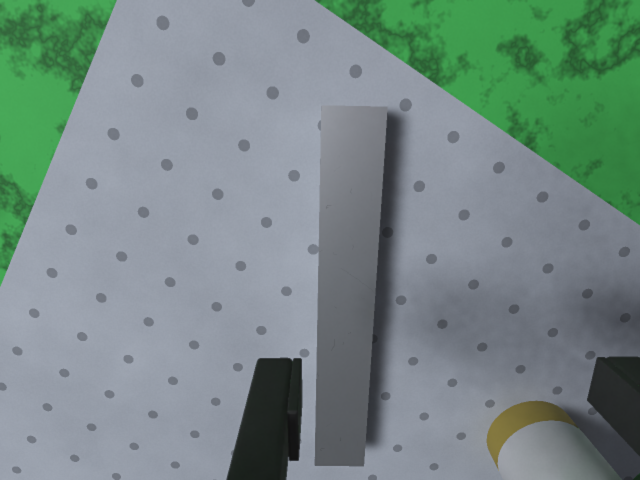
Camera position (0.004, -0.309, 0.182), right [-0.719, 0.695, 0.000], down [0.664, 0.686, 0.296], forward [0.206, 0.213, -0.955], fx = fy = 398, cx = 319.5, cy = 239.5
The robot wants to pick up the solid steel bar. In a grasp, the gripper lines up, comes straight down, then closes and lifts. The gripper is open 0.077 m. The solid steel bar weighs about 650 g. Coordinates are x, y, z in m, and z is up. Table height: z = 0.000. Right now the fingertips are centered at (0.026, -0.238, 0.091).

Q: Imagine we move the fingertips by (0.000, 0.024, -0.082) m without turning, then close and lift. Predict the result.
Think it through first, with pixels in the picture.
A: Open fingertips: (345, 302) and (506, 302)
Their height above the table: 0.009 m
Way in: a finger hits the solid steel bar at (345, 298).
Answer: A finger hits the solid steel bar on the way in.

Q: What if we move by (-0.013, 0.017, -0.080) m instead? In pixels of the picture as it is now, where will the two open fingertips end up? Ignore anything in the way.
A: (355, 277) and (522, 276)

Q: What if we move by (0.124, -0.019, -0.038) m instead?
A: (60, 471) and (247, 470)

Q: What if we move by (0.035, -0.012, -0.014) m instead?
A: (198, 393) and (443, 392)

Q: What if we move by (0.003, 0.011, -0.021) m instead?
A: (321, 365) and (558, 364)

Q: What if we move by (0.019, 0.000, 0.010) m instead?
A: (247, 447) and (549, 446)

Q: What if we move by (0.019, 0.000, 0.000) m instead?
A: (252, 420) and (530, 419)

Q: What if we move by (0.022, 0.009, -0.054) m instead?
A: (285, 341) and (471, 341)

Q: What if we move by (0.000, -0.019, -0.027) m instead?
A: (265, 290) and (504, 289)
